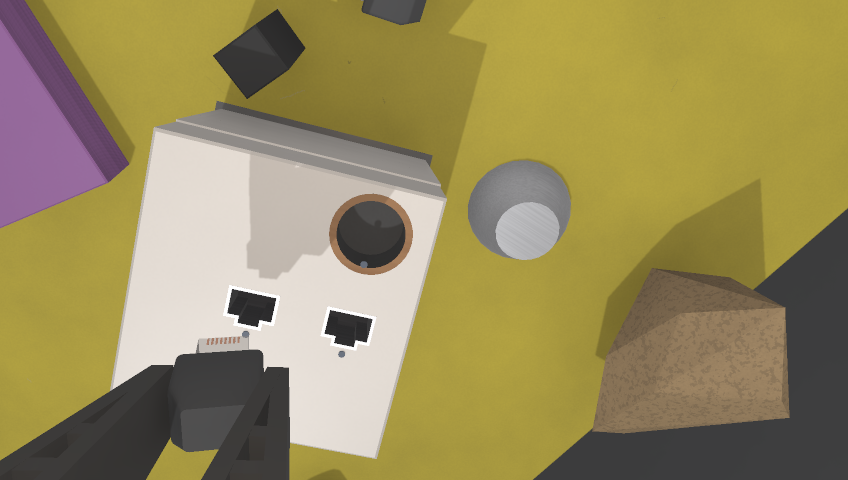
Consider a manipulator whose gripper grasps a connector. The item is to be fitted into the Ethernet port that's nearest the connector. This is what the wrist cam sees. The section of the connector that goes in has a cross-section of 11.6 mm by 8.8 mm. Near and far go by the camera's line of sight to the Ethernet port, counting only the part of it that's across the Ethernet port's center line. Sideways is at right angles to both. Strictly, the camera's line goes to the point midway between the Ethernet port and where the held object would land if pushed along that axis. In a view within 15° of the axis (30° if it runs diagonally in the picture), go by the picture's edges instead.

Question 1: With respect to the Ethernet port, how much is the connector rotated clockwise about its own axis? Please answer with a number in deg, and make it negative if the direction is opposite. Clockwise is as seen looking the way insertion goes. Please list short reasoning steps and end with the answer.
Across its tip, its midline runs from [199, 350] to [249, 347]
Matched to the Ethernet port, that would run from [199, 346] to [248, 352]
So it's rolled about 13° counterclockwise
Final answer: -13
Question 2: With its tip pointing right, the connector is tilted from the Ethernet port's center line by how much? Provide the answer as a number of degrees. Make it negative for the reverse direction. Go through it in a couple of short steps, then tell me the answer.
Tip at [224, 349]
30 mm back along its center line: [217, 413]
If it were straight, that would be at [192, 410]
The difference has a component of 24.4 px right
At about 5.11 px/mm, that's 24.4 / 5.11 = 4.8 mm
Its tail end leans asin(4.8 / 30) = 9° that way, so its tip points left
Final answer: -9
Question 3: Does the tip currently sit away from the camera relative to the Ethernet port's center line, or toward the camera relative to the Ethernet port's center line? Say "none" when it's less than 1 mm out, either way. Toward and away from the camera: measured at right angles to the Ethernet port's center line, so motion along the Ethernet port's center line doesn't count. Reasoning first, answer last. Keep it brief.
Tip at [224, 349], Ethernet port at [251, 305]
Gap along the axis ≈ 25.7 mm
Pushed straight in, it lands at [244, 312]
Its miss has a component of 9.2 px away from the camera
Scale that way ≈ 3.38 px/mm
Offset = 9.2 / 3.38 = 2.7 mm
Final answer: Away
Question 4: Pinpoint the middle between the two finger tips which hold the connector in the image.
[221, 396]
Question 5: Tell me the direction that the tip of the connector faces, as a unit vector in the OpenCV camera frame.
[-0.24, -0.28, 0.93]
